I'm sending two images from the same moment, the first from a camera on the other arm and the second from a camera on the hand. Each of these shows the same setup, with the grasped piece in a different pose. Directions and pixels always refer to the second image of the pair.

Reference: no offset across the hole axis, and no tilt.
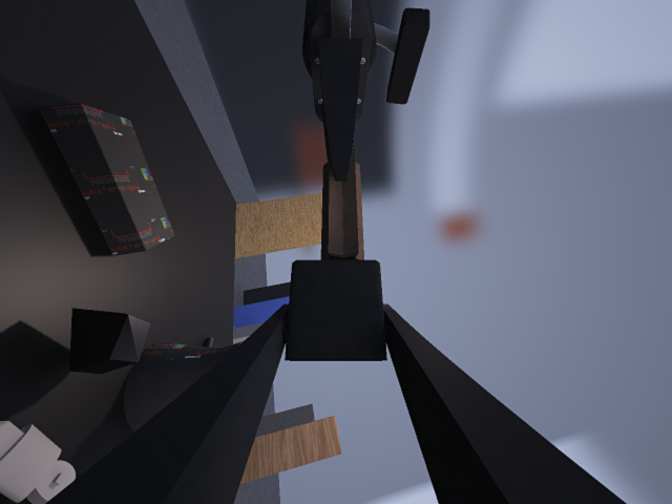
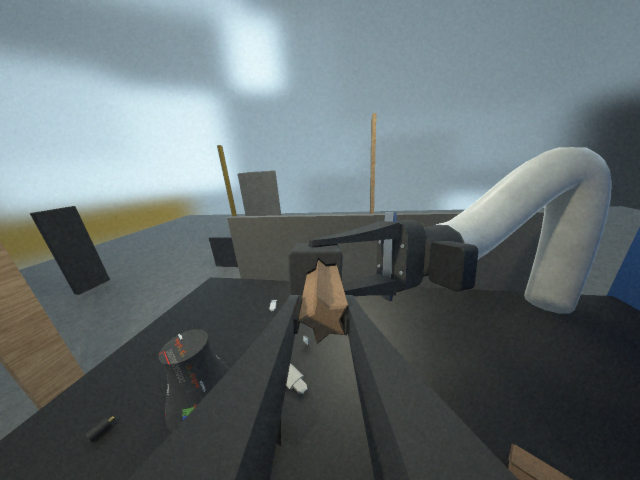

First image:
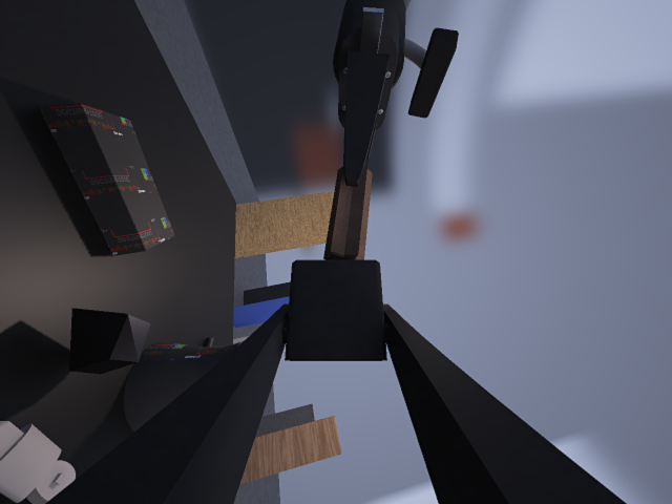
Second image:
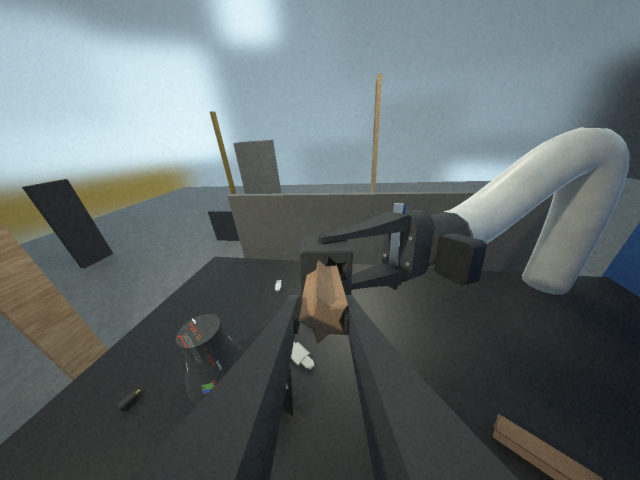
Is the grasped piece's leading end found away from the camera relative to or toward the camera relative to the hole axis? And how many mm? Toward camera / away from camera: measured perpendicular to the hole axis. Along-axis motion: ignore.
Toward, 1.6 mm
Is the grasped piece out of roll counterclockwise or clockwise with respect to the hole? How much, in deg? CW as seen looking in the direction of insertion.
0°
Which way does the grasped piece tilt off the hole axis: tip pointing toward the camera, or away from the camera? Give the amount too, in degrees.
Away, 8°
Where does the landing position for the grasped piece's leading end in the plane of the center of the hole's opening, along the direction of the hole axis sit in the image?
(323, 270)
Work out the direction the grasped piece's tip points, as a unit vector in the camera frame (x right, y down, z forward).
[0.00, -0.15, 0.99]

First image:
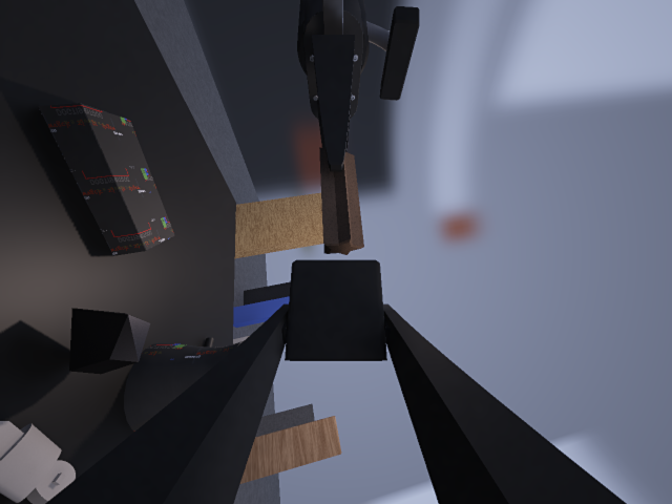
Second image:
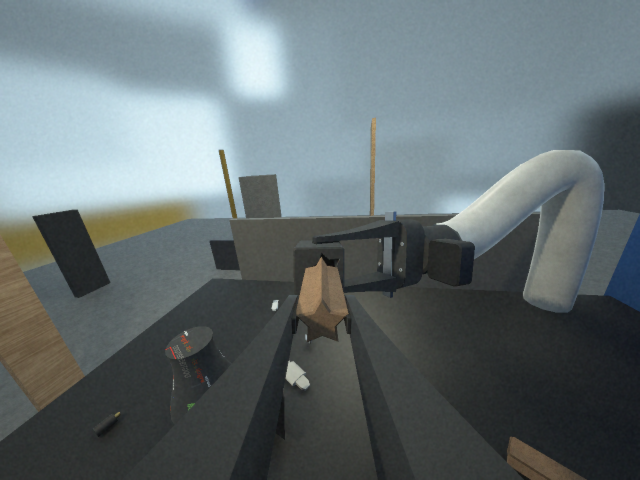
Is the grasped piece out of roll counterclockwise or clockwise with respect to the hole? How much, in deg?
Clockwise, 17°
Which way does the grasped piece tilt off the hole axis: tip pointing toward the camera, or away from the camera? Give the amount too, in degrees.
Toward, 3°
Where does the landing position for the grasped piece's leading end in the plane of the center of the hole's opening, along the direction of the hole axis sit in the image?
(321, 268)
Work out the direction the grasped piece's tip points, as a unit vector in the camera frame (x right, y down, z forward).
[0.01, -0.19, 0.98]

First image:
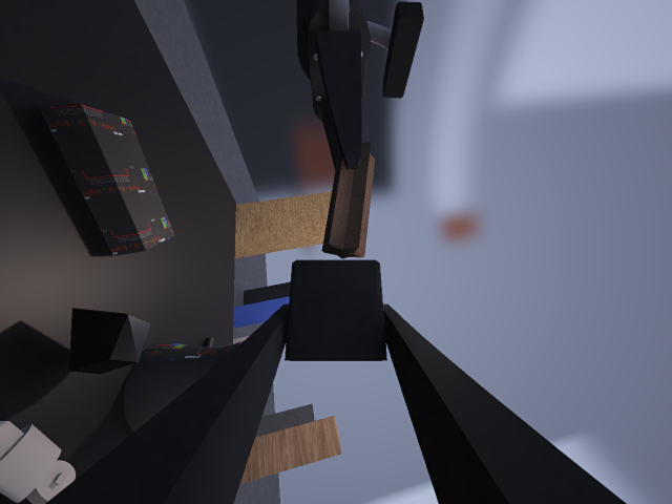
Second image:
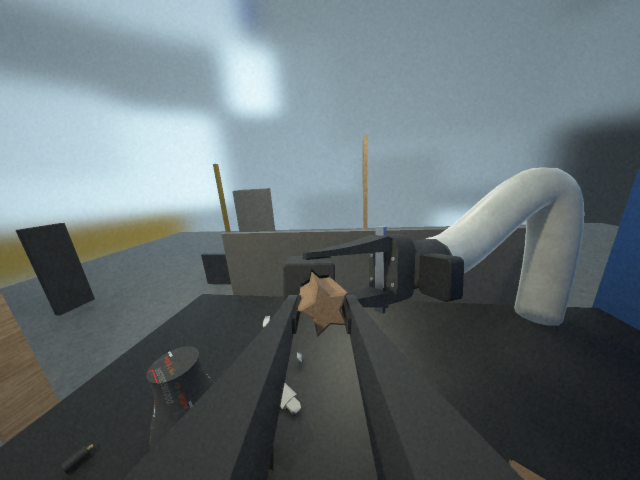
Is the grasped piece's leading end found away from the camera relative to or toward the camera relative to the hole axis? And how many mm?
Toward, 0.2 mm
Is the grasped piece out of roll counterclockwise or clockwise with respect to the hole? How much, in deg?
0°
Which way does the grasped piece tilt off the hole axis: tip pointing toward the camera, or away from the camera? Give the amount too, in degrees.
Away, 8°
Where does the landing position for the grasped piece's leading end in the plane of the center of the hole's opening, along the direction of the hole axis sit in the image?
(316, 284)
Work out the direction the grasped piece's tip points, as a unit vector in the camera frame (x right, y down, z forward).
[-0.07, 0.07, 0.99]

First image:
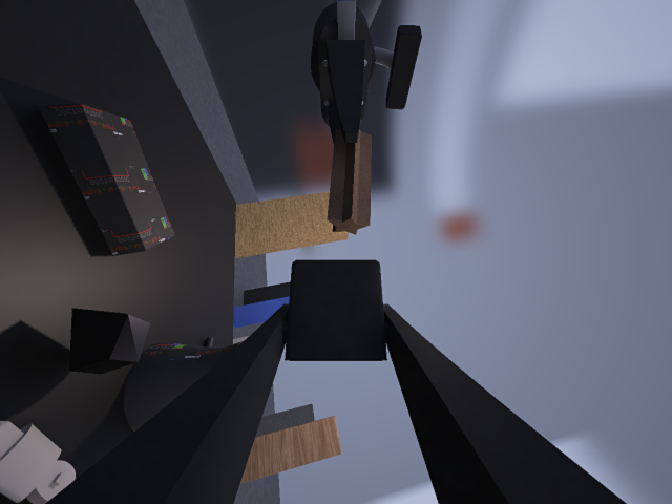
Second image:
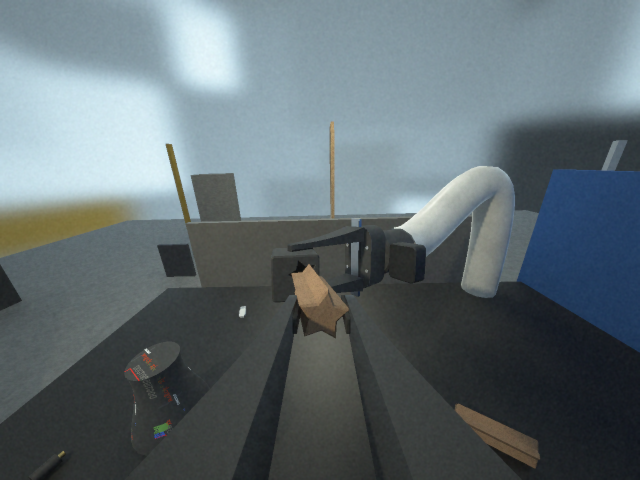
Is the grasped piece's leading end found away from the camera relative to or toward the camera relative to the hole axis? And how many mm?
Toward, 3.1 mm
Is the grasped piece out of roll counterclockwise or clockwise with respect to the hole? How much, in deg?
Clockwise, 28°
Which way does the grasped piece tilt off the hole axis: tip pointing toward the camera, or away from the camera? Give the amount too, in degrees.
Away, 4°
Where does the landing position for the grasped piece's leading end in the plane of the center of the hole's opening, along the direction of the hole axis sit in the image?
(303, 271)
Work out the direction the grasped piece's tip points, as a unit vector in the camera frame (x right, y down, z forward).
[-0.18, -0.06, 0.98]
